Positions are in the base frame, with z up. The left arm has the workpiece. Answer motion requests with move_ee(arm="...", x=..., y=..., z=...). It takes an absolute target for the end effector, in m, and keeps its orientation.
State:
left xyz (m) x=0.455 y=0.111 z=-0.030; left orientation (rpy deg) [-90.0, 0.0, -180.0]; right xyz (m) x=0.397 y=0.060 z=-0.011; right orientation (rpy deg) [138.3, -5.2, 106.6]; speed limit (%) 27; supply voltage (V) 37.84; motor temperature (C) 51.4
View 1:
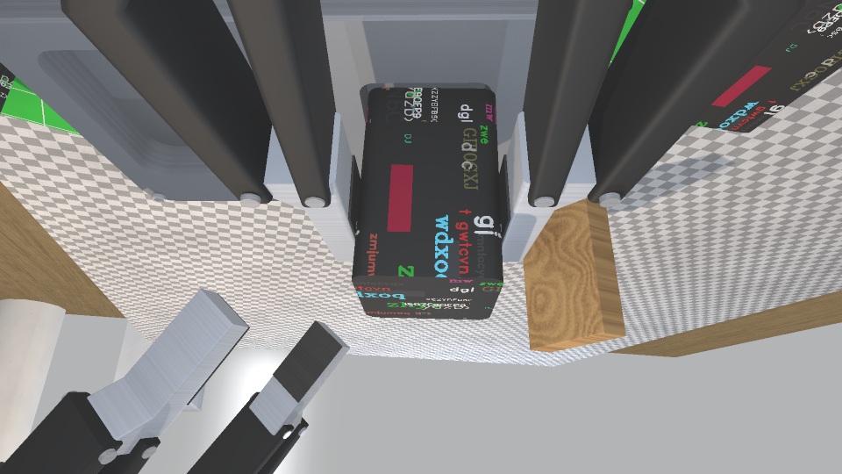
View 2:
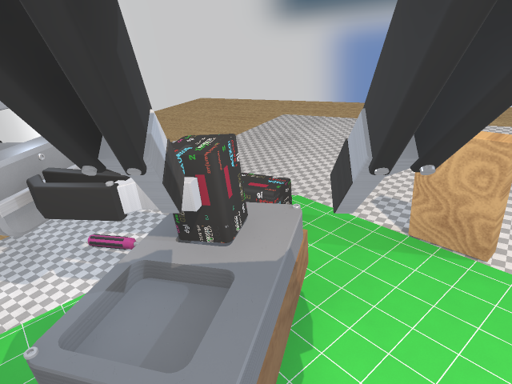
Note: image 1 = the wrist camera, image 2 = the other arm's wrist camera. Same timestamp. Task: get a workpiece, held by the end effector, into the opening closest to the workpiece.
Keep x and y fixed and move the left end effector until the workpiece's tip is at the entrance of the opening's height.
move_ee(arm="left", x=0.455, y=0.111, z=-0.031)

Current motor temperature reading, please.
51.4 C
